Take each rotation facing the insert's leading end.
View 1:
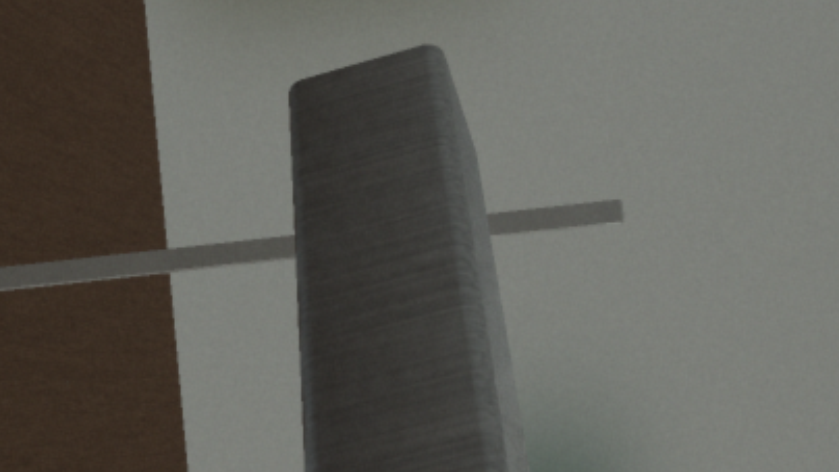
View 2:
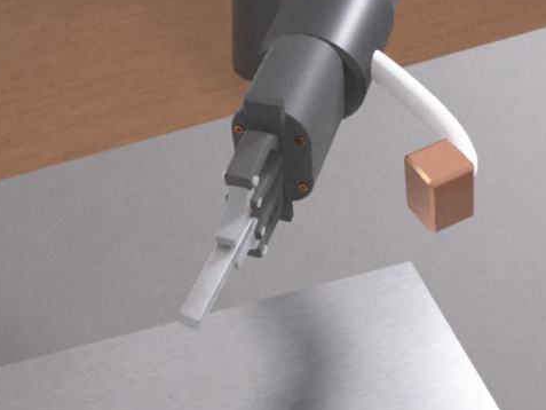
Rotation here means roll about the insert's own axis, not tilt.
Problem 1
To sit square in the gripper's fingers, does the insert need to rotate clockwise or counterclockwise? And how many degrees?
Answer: counterclockwise, 11°

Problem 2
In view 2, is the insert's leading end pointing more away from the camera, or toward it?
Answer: toward
